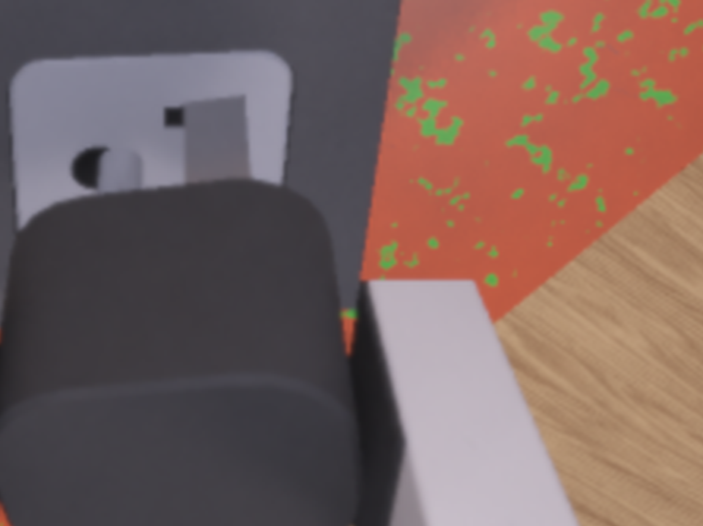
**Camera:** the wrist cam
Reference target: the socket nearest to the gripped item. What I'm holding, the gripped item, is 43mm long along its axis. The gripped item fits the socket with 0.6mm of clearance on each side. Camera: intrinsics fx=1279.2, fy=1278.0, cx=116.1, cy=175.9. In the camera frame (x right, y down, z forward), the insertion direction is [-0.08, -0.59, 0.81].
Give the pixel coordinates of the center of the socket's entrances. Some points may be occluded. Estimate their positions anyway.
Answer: (150, 166)

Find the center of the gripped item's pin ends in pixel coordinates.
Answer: (175, 155)

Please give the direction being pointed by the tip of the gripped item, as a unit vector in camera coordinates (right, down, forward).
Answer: [0.04, -0.64, 0.77]

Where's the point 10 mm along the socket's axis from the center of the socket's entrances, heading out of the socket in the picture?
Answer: (160, 221)

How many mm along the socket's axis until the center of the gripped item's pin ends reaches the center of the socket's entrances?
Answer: 2.8 mm

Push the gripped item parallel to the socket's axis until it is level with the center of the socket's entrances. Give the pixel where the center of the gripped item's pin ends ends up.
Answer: (172, 140)

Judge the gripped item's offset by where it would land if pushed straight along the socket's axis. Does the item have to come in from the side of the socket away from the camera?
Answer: No

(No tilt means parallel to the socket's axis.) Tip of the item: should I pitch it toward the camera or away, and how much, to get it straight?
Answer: Away, 3°

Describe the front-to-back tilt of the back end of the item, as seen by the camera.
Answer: Leaning away from the camera

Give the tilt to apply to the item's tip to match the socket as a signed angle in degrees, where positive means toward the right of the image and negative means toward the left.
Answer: -7°

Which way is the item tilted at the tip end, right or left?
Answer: Right

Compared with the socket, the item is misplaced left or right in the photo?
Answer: Right

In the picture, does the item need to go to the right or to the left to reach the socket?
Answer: It needs to go to the left.

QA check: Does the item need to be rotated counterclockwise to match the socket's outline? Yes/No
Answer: No

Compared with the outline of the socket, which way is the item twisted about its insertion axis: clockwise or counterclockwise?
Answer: It's twisted counterclockwise.

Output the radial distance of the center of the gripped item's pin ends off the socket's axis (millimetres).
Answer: 4.1

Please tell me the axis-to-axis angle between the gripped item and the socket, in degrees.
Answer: 8
